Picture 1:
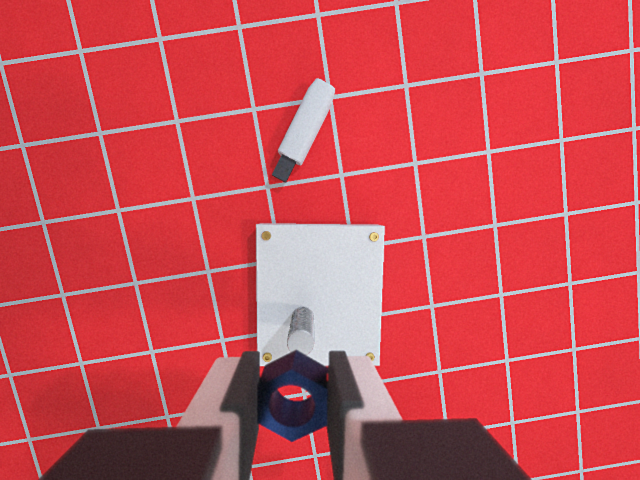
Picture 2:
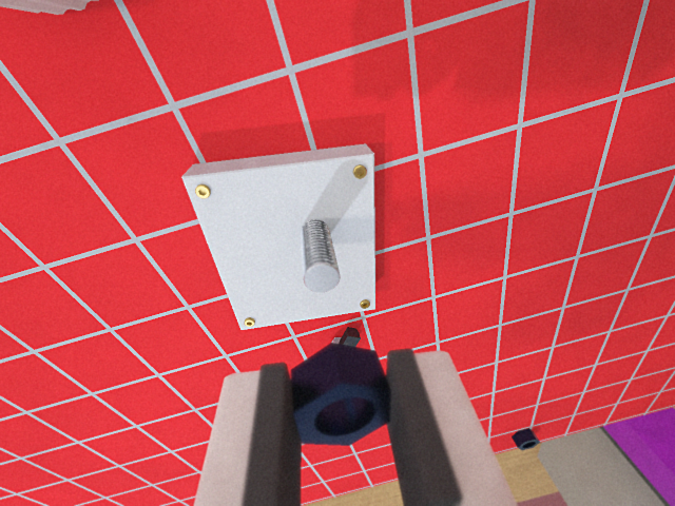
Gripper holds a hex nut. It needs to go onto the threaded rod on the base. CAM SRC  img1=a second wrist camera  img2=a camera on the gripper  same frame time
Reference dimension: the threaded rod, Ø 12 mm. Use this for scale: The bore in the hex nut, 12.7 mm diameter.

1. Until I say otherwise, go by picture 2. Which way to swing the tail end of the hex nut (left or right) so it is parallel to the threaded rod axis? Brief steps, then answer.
Leading end at (335, 374)
10 mm back along its center line: (345, 416)
If it were straight, that would be at (342, 418)
The difference has a component of 3.3 px right
At about 4.96 px/mm, that's 3.3 / 4.96 = 0.7 mm
Its tail end leans asin(0.7 / 10) = 4° that way, so its leading end points left
Answer: left
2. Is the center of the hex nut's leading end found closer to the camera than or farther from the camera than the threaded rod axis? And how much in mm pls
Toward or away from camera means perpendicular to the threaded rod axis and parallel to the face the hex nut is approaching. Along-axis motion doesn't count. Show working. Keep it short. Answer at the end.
Picture 2: leading end at (335, 374), threaded rod at (321, 279)
Picture 1: leading end at (296, 382), threaded rod at (300, 343)
Let g be the gap along the axis, d the offset away from picture 2's camera, and s the offset to the right in picture 2
s ≈ 0.0 mm
In picture 2 it looks 22.2 mm out along the axis: 0.63 g + 0.78 d = 22.2
In picture 1 it looks 11.2 mm out along the axis: 0.45 g - 0.89 d + 0.07 s = 11.2
Solving: g = 31.3 mm, d = 3.2 mm
Answer: 3.2 mm farther
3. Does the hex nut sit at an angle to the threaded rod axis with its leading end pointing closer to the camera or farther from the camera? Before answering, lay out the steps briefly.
If it were straight, the hex nut would be seen about 56° from end-on
It's seen about 54° from end-on
Its tail end leans 56 - 54 = 2° closer to the camera, so its leading end points farther from the camera
Answer: farther
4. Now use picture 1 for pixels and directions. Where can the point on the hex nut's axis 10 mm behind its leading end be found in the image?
(291, 406)
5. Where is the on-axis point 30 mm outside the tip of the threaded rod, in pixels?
(296, 389)
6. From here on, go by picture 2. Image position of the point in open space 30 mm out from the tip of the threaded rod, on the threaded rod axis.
(333, 360)
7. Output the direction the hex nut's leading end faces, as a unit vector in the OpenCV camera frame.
[-0.19, -0.50, 0.85]
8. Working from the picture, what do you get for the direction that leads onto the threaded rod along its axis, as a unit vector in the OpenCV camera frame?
[-0.13, -0.55, 0.83]
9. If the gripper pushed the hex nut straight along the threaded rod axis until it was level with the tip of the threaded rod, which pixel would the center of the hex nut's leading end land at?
(323, 287)
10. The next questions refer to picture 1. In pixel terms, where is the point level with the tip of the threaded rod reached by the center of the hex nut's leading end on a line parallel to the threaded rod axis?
(300, 336)
